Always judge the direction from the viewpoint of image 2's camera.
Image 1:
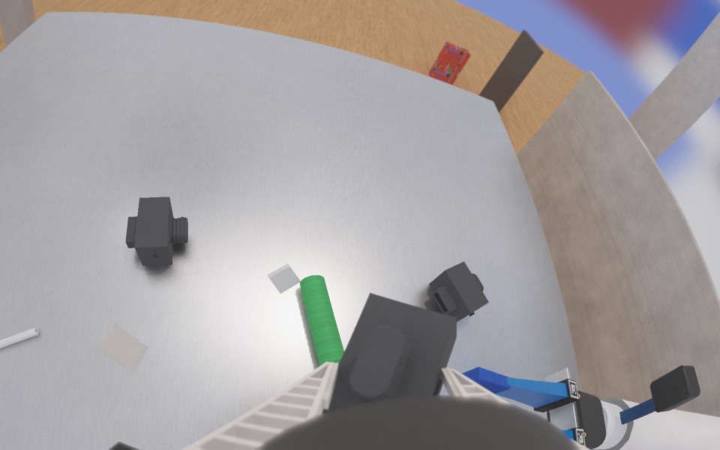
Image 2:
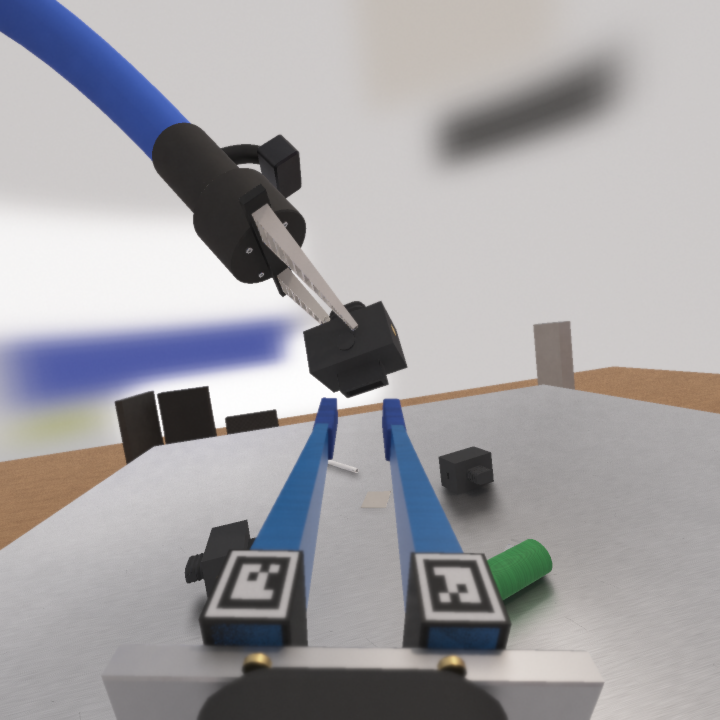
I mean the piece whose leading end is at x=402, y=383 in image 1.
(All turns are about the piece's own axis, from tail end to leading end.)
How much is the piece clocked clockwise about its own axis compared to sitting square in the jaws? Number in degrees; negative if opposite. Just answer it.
-19

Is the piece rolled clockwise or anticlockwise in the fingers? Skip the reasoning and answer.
Anticlockwise
